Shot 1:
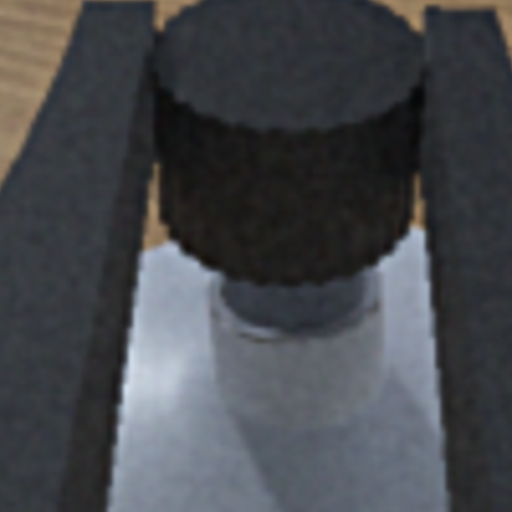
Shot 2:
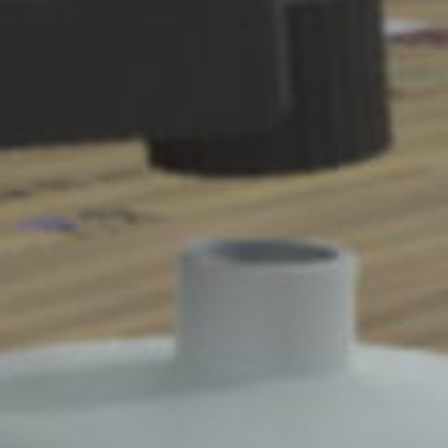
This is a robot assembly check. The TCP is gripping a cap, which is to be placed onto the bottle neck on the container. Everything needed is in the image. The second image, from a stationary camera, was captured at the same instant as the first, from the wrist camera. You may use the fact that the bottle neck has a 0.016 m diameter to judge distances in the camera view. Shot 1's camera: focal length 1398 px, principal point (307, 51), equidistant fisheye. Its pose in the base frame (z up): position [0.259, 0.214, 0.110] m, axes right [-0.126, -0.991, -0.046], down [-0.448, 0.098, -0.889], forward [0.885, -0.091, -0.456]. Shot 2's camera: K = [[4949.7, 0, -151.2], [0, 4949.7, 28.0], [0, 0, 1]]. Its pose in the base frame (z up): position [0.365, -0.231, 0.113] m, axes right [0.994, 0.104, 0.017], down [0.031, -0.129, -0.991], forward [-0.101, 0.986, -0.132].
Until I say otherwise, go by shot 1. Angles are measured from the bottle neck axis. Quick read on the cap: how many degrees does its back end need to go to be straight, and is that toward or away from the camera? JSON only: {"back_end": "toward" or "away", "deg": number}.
{"back_end": "away", "deg": 5}
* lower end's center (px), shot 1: (286, 201)
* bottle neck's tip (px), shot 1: (294, 285)
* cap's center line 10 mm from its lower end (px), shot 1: (288, 104)
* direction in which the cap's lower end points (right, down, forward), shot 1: [-0.02, 0.84, 0.54]
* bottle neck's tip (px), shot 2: (266, 252)
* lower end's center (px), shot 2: (269, 152)
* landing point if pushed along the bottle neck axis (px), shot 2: (266, 251)
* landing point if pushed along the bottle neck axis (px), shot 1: (291, 286)
